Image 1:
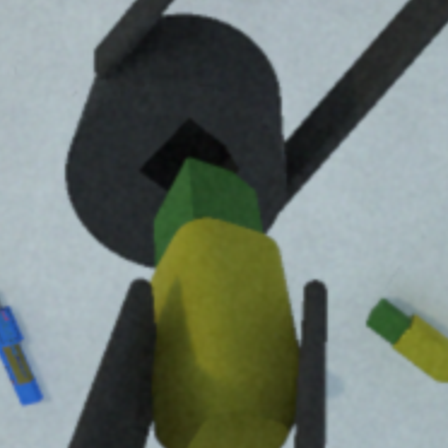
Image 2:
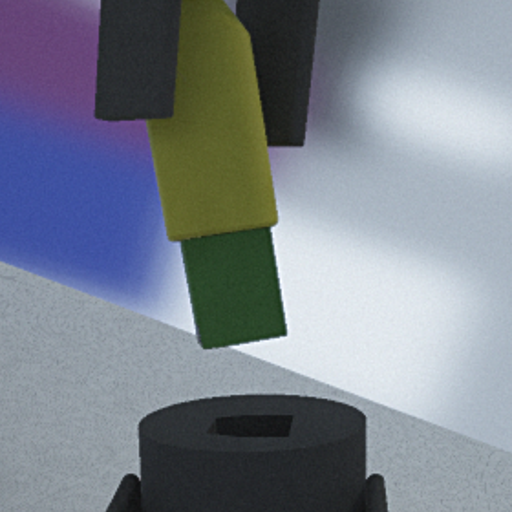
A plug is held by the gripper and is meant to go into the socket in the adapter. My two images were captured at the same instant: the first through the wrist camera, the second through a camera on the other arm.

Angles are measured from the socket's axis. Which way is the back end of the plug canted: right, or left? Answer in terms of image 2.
It's canted left.
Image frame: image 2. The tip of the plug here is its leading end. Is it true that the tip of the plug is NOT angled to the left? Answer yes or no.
yes
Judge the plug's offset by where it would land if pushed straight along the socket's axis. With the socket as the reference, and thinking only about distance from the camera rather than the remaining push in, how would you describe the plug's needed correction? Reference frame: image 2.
Further from the camera
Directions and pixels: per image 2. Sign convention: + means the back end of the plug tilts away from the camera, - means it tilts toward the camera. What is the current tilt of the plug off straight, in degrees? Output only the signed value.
+1.5
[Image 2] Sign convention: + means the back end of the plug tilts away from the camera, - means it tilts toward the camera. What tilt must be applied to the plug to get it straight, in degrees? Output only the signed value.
-1.5
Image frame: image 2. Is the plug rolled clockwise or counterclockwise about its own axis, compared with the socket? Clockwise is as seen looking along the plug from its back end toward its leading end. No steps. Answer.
Counterclockwise
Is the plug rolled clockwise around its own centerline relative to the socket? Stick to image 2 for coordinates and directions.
No
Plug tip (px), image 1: (207, 200)
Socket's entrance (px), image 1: (193, 166)
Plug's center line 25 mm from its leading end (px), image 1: (218, 298)
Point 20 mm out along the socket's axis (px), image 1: (186, 223)
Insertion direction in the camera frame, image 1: [-0.07, -0.50, 0.87]
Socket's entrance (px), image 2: (251, 425)
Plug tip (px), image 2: (240, 339)
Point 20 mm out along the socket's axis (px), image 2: (249, 315)
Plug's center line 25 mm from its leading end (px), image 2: (215, 192)
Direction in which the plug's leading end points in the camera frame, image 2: [0.15, 0.98, 0.16]
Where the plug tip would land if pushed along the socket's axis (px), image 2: (242, 431)
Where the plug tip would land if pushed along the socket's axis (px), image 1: (210, 155)
